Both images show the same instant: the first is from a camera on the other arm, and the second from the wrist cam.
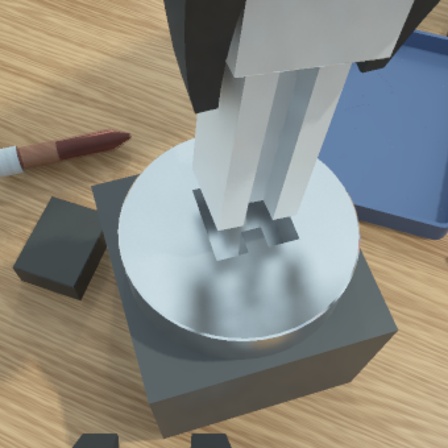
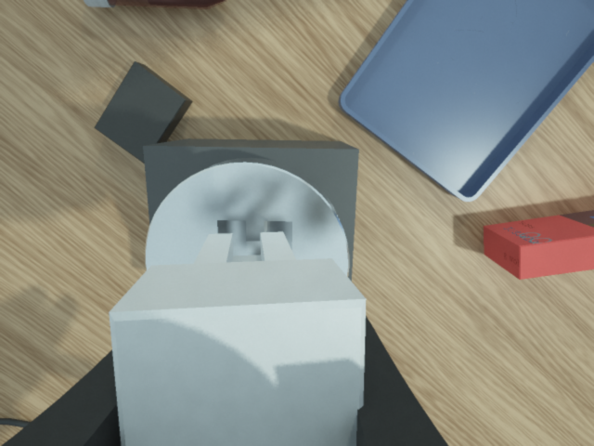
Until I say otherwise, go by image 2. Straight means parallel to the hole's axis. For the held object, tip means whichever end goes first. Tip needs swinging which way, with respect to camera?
Toward the camera.
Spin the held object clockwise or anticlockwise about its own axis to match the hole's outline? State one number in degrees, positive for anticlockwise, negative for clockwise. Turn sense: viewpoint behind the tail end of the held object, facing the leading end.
-0.9
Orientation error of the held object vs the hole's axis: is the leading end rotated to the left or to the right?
left
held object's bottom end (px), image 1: (243, 193)
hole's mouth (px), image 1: (244, 214)
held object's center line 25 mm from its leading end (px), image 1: (256, 135)
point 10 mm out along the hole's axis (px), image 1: (246, 197)
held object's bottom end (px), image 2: (247, 267)
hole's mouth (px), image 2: (255, 256)
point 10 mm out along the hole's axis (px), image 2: (252, 265)
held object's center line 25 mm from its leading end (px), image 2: (247, 289)
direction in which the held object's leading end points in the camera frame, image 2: [-0.12, -0.17, 0.98]
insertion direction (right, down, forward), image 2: [0.00, -0.26, 0.97]
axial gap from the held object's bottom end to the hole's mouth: 13.3 mm
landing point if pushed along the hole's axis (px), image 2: (251, 256)
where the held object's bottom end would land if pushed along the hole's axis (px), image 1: (240, 214)
